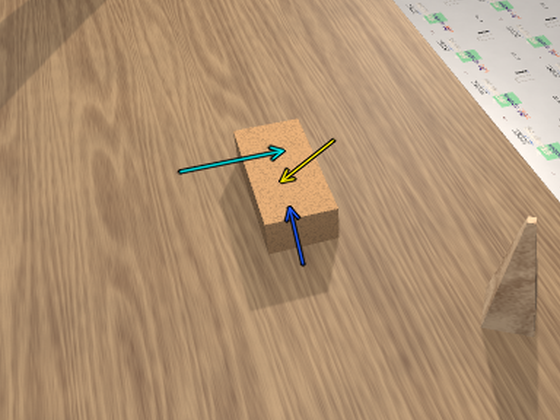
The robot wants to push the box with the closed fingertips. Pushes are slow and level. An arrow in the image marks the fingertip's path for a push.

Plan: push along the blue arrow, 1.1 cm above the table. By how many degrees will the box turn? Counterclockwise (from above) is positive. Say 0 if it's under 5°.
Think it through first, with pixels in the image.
The push goes from [302, 264] to [289, 207].
In the image, it goes mostly up.
The center of mass is at [284, 182].
The push's line passes through the center of mass.
Pushing up, through the center of mass, slides it with almost no turn.
Answer: 0
